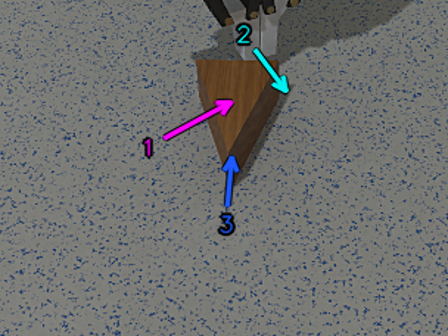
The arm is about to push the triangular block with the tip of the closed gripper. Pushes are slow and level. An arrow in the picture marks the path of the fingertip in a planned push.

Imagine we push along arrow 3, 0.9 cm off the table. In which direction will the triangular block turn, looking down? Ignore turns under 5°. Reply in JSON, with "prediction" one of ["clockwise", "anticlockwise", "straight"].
{"prediction": "straight"}

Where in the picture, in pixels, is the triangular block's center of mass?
(235, 107)

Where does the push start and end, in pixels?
From (227, 204) to (231, 158)
